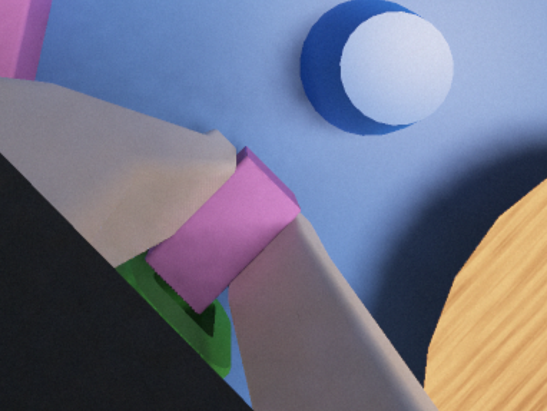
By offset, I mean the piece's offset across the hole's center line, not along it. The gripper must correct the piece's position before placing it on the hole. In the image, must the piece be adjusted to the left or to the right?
To the right
